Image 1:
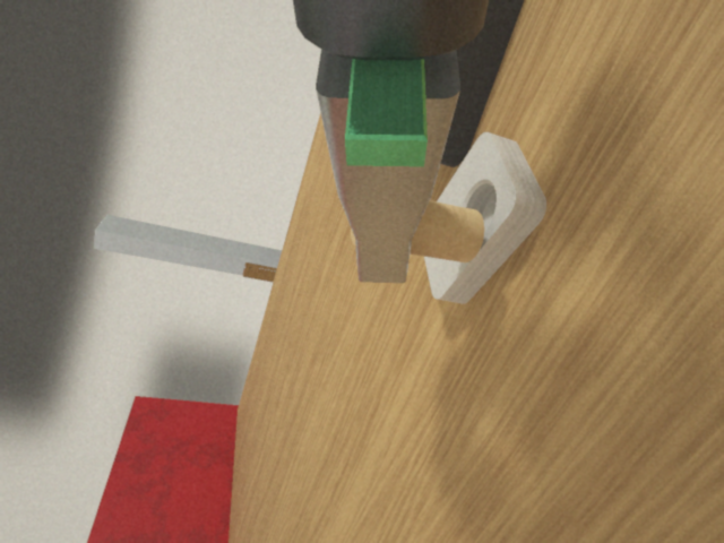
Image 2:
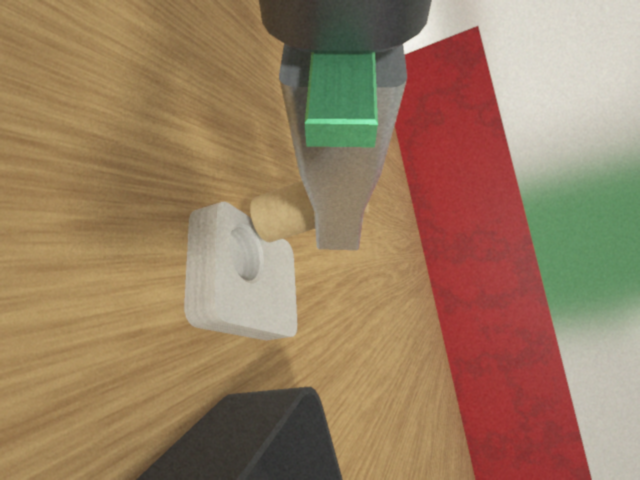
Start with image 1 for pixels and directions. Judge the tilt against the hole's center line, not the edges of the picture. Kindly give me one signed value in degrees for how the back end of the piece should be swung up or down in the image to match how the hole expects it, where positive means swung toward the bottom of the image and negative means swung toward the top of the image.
-3°

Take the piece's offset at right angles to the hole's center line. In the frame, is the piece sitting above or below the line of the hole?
Below

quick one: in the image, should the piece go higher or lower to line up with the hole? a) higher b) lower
a

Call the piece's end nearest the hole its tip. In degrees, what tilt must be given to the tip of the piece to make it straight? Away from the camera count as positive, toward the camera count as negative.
-2°

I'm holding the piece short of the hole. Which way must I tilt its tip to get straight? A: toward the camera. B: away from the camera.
A

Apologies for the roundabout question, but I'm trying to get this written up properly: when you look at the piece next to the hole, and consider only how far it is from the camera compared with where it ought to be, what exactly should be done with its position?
Move it farther from the camera
